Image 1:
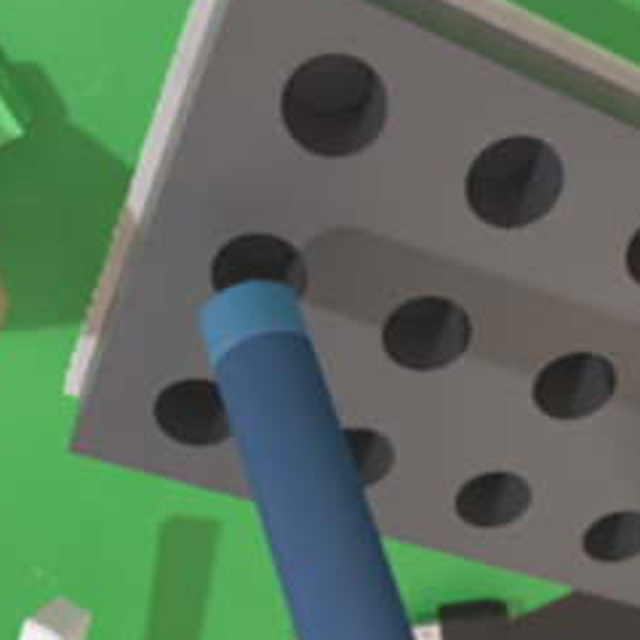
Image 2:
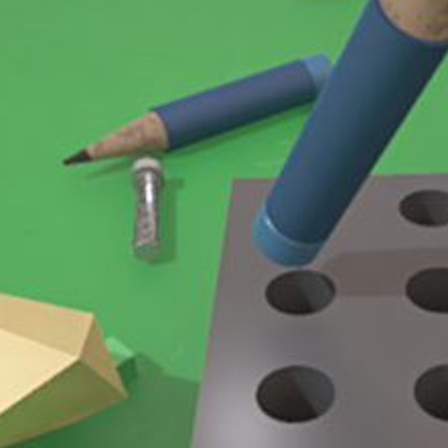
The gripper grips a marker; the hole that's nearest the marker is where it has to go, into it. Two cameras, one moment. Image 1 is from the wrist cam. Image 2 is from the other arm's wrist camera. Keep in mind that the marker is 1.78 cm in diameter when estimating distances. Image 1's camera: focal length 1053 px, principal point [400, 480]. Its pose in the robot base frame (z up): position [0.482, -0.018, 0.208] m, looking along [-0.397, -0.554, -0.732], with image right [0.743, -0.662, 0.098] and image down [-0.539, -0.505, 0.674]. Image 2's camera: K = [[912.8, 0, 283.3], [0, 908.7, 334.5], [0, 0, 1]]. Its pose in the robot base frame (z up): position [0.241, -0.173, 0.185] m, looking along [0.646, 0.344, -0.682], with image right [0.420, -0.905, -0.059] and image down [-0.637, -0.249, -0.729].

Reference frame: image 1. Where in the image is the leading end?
[246, 307]
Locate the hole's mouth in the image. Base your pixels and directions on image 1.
[259, 276]
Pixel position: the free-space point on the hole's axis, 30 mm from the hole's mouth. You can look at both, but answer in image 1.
[259, 369]
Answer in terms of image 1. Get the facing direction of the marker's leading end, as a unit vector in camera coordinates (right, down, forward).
[-0.32, -0.87, 0.36]
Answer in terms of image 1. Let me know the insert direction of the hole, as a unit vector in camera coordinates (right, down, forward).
[-0.10, -0.67, 0.73]
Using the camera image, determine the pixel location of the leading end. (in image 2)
[285, 239]
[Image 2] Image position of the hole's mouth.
[300, 292]
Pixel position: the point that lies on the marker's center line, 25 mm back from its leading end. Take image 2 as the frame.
[320, 178]
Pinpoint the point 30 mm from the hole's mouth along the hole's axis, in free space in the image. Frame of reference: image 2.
[294, 196]
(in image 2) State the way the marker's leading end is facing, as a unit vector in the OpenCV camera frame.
[-0.32, 0.48, 0.82]
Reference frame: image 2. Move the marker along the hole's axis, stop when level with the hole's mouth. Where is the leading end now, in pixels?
[288, 287]
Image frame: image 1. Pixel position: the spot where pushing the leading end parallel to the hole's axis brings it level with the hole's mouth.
[247, 262]
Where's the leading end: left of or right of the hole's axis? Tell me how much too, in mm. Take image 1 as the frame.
2.3 mm left
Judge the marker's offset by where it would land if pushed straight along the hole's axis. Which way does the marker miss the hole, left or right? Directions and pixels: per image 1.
left
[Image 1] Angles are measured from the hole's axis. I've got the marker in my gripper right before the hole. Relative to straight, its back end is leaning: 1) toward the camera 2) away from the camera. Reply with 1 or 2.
2
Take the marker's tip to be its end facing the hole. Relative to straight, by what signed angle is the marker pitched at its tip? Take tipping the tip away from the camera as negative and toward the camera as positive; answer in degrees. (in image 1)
+23°
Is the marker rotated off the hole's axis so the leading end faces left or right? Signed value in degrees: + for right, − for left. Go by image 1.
-16
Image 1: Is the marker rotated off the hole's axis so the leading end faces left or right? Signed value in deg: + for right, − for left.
-16
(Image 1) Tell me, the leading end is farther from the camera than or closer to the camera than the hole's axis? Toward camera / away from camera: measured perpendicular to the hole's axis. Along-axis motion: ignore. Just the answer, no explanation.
Closer
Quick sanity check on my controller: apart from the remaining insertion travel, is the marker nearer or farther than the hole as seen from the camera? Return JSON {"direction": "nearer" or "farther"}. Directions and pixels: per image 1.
{"direction": "nearer"}
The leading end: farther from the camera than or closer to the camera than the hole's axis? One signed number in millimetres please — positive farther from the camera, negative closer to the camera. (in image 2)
2.3
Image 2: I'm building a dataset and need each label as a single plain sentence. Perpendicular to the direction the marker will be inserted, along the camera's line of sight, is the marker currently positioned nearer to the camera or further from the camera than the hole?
It is positioned further from the camera.
